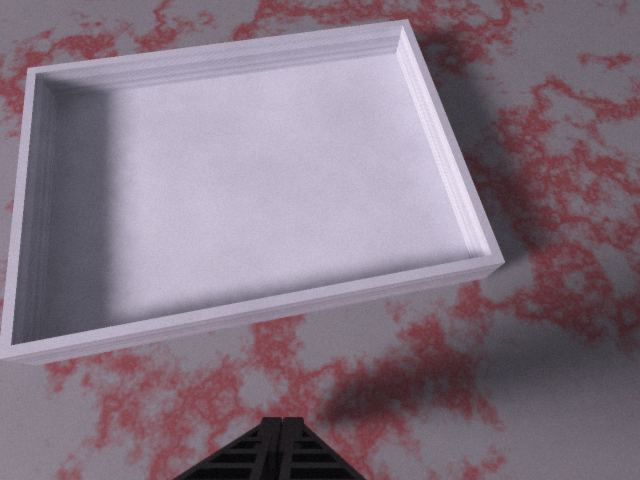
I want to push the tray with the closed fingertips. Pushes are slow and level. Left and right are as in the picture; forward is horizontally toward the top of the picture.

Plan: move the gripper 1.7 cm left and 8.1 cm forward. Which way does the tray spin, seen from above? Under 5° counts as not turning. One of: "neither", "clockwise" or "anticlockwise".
neither

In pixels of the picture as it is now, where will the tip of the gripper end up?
[249, 223]

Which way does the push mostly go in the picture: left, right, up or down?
up

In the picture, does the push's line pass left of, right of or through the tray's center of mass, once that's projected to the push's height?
Through it
